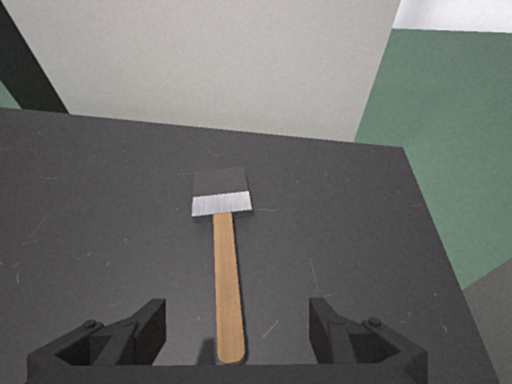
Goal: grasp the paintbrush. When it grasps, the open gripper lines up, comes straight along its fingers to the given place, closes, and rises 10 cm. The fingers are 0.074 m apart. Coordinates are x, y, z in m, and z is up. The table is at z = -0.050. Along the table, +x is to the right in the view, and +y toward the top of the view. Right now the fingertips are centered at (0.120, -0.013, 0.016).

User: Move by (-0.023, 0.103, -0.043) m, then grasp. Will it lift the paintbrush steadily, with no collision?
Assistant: No
